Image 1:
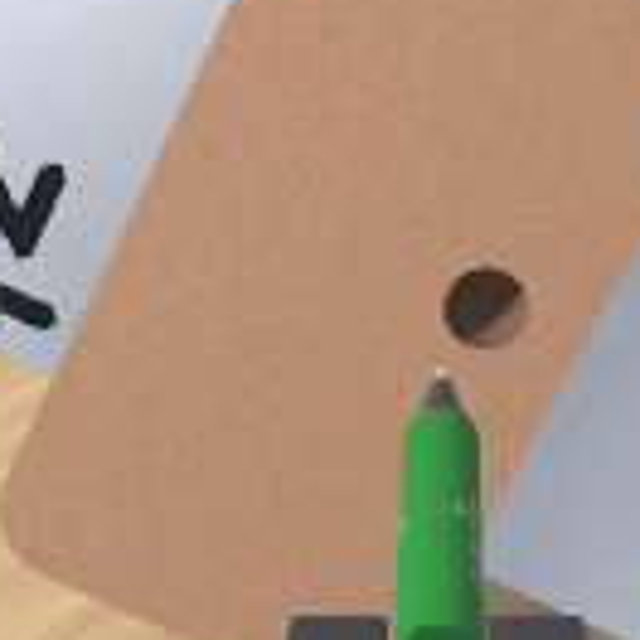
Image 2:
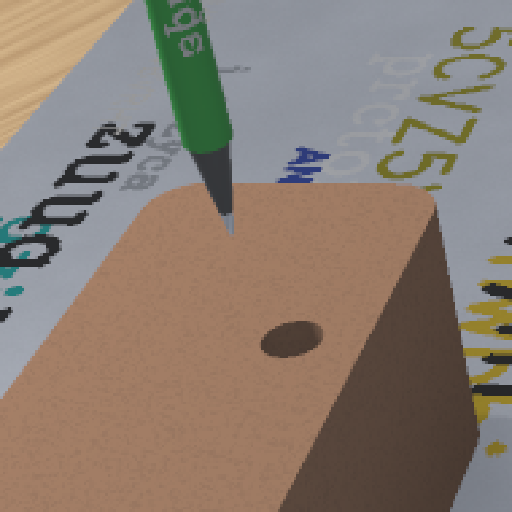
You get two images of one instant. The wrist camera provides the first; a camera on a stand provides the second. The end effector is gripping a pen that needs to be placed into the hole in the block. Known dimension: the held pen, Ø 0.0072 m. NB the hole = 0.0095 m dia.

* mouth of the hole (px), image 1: (486, 308)
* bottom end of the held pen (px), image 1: (442, 370)
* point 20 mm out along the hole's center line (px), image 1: (488, 367)
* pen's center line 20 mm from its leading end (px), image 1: (441, 457)
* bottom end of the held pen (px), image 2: (231, 233)
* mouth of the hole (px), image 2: (292, 339)
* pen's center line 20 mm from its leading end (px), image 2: (202, 117)
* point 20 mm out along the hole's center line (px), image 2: (264, 225)
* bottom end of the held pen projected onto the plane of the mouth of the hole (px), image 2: (261, 347)
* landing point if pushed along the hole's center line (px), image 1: (443, 311)

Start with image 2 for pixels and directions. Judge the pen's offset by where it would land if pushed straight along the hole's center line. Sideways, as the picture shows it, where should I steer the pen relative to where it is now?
Further right

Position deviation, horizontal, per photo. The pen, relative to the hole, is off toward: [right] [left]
Left

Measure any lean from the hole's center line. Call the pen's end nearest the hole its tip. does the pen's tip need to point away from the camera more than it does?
no

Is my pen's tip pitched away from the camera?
Yes.

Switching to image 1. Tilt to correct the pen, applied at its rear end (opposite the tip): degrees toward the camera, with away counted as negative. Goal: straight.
4.8°

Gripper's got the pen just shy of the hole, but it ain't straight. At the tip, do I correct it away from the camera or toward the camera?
Away
